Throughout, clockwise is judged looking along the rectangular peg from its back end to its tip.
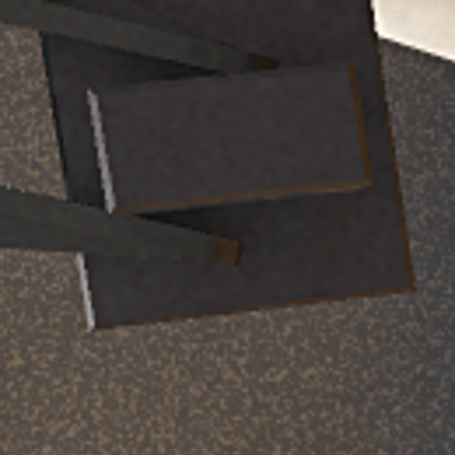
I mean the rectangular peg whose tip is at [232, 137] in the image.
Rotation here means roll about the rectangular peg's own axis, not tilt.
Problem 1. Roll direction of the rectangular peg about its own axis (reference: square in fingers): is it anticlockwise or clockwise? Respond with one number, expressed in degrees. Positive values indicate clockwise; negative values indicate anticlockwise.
20.1

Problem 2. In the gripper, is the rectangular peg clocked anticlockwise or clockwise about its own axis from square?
Clockwise
